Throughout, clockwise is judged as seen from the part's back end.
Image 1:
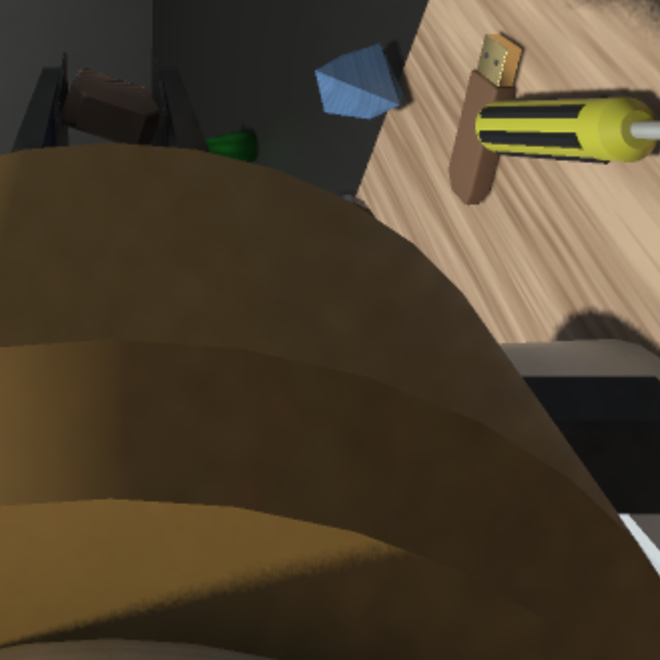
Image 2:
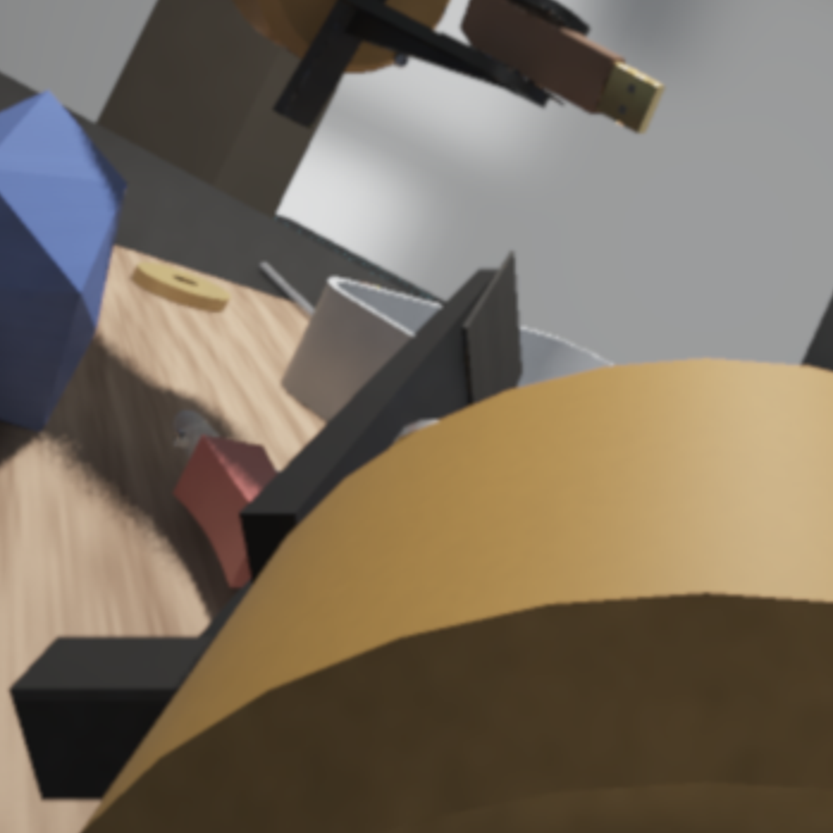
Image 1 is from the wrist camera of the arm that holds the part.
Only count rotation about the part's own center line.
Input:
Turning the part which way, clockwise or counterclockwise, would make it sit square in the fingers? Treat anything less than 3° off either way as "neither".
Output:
counterclockwise
